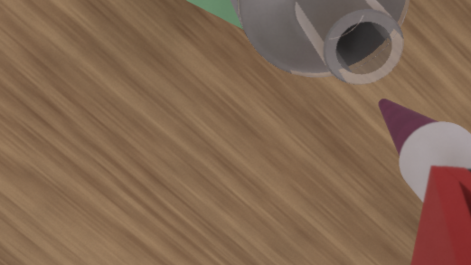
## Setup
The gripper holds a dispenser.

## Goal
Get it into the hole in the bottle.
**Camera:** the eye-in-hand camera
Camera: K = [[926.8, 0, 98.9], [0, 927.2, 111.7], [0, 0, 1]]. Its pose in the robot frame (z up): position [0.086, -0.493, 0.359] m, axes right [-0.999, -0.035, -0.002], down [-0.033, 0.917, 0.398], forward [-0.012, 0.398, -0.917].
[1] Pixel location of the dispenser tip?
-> (383, 103)
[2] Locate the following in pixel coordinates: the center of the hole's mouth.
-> (363, 48)
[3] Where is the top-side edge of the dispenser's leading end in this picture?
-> (384, 98)
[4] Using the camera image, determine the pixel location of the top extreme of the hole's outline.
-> (367, 21)
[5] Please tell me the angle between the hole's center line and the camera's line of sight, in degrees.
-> 24.9°
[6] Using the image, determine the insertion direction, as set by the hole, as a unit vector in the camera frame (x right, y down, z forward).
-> [0.00, -0.40, 0.92]
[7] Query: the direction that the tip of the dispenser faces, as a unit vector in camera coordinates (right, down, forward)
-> [0.01, -0.29, 0.96]
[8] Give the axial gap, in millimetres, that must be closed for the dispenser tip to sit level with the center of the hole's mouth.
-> 16.5 mm
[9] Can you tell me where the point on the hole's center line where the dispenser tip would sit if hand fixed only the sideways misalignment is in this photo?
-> (388, 79)
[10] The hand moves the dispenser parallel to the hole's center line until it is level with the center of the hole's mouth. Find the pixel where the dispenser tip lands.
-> (359, 70)
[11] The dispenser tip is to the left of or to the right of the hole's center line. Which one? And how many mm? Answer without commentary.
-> left, 0.3 mm
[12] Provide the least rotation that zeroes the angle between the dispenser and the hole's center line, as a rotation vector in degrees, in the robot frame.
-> [-6, -1, 0]
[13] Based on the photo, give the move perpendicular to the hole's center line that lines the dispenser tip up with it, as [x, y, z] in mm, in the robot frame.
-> [-0.1, -4.6, 0.0]
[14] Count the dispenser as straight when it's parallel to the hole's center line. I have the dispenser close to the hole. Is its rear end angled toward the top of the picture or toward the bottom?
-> Top
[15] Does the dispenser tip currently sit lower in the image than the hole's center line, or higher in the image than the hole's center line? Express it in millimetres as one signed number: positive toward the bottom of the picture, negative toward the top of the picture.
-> 4.6
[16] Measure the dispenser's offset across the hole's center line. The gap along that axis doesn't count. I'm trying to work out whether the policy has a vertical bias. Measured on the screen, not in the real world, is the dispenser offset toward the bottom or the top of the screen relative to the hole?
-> Bottom
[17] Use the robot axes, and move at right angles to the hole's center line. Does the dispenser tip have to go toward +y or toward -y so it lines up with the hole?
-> -y
